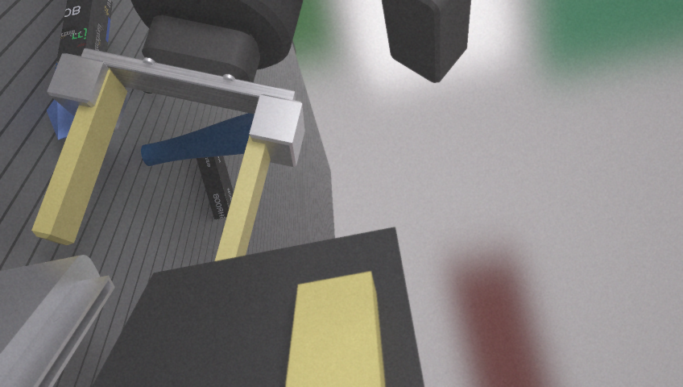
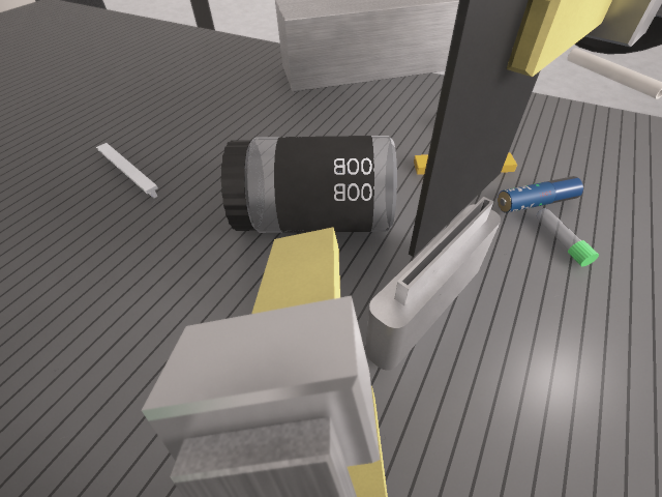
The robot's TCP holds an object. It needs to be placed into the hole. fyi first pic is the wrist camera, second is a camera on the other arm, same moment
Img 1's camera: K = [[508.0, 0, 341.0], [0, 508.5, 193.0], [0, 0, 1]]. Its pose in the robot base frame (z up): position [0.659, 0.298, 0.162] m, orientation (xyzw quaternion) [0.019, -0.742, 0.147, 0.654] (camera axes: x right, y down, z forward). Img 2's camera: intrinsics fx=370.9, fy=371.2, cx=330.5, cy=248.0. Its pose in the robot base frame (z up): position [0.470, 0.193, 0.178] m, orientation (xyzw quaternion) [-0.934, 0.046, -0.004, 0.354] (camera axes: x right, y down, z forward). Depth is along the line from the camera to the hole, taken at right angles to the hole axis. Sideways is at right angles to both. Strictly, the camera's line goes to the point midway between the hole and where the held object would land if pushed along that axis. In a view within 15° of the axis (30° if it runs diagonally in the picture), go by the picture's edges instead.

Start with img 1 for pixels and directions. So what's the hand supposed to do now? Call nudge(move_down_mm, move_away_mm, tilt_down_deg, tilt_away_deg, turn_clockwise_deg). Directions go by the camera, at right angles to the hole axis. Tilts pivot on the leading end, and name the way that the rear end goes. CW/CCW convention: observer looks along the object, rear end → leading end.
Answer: nudge(0.0, -0.1, 0, 0, 0)
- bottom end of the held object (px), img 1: [116, 345]
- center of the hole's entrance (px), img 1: [64, 354]
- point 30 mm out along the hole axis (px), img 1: [166, 336]
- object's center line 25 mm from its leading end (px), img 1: [203, 329]
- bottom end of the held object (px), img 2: [458, 210]
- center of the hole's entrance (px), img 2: [450, 237]
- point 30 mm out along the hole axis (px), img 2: [468, 179]
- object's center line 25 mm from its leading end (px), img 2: [476, 154]
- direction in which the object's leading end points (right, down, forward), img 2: [0.03, 0.66, 0.75]
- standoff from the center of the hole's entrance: 16 mm
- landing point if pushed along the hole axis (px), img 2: [450, 237]
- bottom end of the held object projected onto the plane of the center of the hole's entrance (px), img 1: [64, 354]
